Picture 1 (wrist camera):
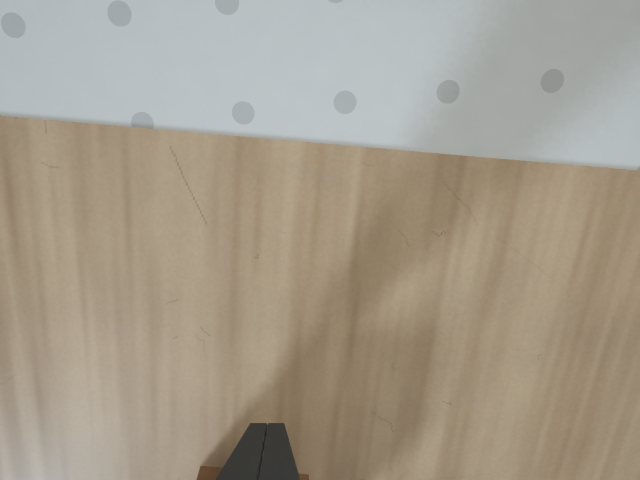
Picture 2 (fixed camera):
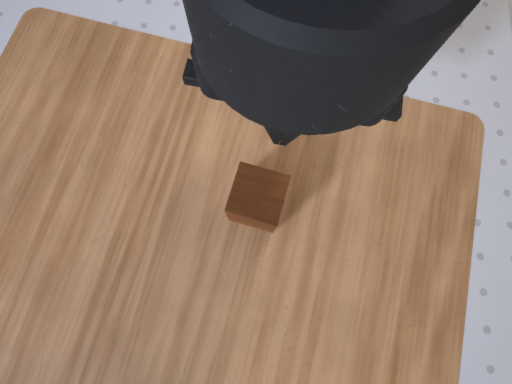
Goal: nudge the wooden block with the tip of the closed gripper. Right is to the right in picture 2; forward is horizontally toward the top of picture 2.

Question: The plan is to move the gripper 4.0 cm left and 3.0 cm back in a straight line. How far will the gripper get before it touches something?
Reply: About 2.3 cm
